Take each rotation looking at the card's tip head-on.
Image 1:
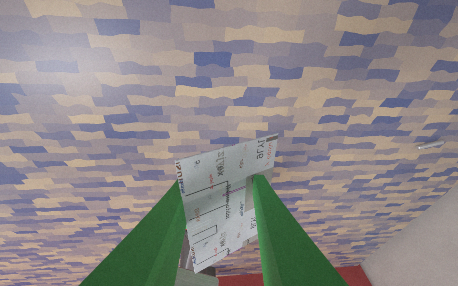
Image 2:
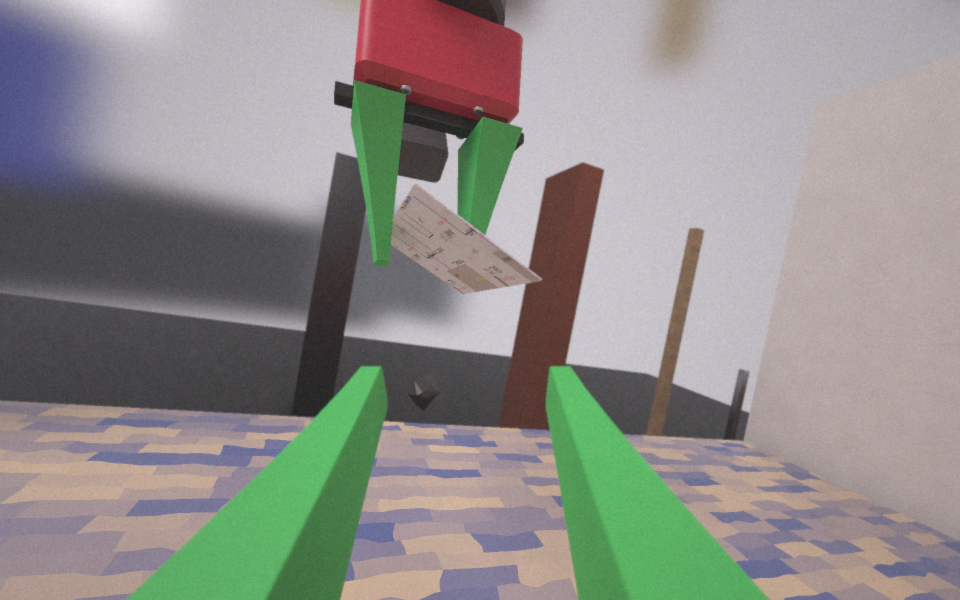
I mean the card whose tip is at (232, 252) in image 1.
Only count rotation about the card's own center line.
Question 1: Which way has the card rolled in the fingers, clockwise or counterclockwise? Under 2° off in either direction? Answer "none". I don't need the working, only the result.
Clockwise
